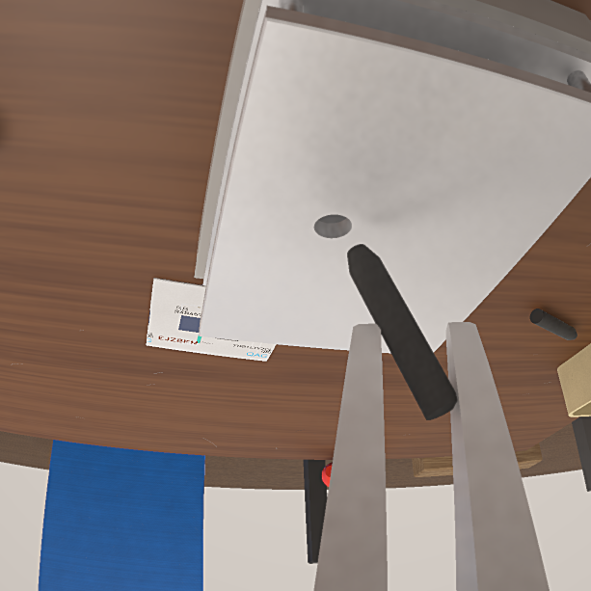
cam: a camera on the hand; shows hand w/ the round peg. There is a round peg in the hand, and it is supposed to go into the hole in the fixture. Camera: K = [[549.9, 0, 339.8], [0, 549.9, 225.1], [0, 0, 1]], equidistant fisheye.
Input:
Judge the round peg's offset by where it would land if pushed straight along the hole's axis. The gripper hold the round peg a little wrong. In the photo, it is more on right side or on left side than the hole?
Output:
Right side
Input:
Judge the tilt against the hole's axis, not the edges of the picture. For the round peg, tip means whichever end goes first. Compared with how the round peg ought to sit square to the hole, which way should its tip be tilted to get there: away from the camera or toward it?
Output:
Away from the camera
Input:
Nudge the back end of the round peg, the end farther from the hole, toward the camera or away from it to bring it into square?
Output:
Toward the camera
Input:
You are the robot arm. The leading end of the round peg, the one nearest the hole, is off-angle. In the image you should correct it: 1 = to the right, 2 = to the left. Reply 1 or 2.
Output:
1
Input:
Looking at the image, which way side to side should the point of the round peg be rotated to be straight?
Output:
Right
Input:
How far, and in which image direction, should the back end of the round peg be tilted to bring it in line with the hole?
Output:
20° to the left
